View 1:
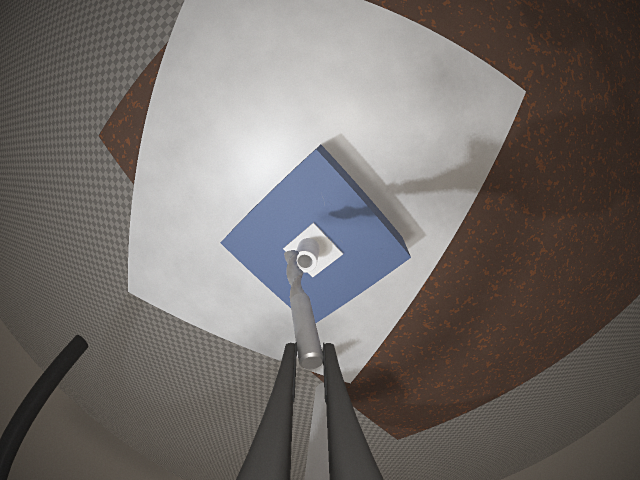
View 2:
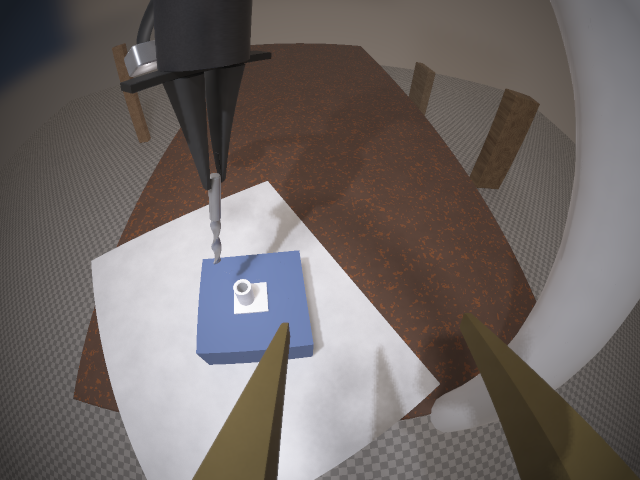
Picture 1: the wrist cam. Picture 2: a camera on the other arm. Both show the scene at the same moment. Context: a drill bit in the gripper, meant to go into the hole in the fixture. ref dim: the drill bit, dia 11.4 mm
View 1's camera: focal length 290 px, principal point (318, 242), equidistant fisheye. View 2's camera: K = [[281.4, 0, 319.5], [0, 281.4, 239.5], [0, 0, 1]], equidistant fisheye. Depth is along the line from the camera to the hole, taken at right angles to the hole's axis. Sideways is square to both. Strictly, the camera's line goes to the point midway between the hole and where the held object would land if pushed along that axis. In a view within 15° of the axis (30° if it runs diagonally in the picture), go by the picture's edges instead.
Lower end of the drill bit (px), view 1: (291, 253)
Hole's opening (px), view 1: (304, 262)
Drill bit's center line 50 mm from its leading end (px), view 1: (298, 291)
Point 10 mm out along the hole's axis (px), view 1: (303, 267)
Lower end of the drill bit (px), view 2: (217, 261)
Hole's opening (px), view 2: (242, 286)
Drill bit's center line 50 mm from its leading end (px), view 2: (215, 225)
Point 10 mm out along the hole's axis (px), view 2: (240, 282)
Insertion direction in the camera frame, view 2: [-0.05, 0.64, 0.77]
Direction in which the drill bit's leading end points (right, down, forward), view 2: [-0.20, 0.76, 0.62]
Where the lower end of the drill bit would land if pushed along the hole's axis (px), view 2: (224, 278)
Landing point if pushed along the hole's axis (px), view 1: (298, 235)

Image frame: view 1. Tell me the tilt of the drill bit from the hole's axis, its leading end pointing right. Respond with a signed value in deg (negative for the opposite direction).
-14

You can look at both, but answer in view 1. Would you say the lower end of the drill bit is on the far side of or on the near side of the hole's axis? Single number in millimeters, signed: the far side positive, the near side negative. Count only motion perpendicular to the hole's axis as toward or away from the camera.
-23.3

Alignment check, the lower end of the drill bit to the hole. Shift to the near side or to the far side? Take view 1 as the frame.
Far side
